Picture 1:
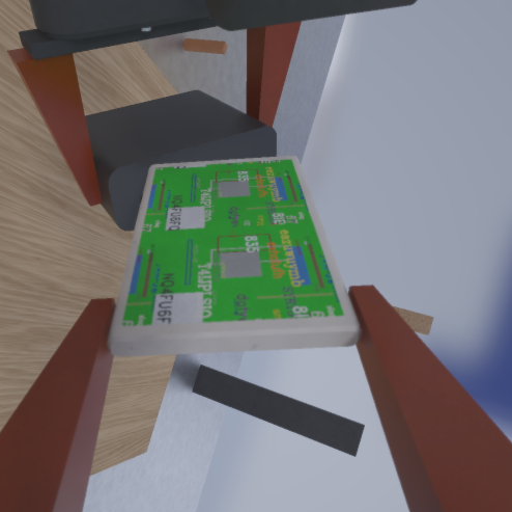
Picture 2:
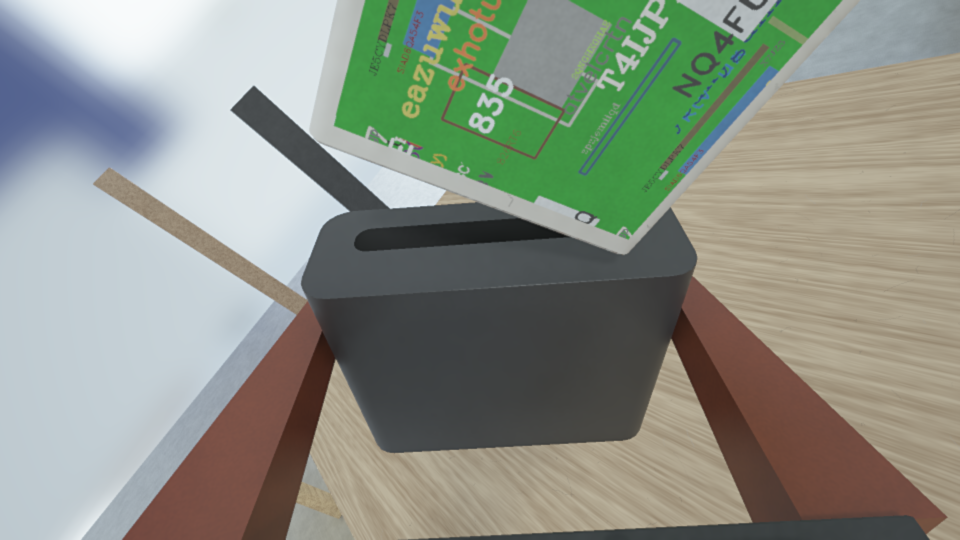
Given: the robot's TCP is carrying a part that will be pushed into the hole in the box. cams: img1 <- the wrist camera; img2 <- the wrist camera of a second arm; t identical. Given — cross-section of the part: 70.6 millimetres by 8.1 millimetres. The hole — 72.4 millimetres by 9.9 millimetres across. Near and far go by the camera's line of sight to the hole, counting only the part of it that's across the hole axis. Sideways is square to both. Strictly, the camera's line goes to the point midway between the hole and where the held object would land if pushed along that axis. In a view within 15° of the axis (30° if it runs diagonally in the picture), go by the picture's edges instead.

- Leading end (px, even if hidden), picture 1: (223, 167)
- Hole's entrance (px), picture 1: (203, 183)
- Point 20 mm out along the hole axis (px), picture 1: (222, 198)
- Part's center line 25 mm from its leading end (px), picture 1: (224, 191)
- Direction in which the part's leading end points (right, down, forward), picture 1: [0.00, -0.61, 0.79]
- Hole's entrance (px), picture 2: (487, 231)
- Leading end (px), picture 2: (485, 196)
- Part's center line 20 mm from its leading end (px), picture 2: (533, 111)
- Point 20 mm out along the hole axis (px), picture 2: (482, 165)
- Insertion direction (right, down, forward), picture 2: [0.07, 0.73, 0.68]
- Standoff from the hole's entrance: 23.3 mm
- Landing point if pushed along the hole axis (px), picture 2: (491, 278)
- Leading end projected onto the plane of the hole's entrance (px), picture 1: (200, 150)

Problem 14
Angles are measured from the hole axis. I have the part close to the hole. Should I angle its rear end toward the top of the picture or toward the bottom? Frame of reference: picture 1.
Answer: Top

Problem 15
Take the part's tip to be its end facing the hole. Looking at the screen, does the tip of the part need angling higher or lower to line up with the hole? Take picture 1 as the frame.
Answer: Lower

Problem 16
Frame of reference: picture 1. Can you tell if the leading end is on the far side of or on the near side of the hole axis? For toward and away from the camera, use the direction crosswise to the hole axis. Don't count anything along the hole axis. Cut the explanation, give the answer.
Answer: Near side

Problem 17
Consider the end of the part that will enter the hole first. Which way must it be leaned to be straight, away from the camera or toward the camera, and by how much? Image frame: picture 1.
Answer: Toward the camera, 22°
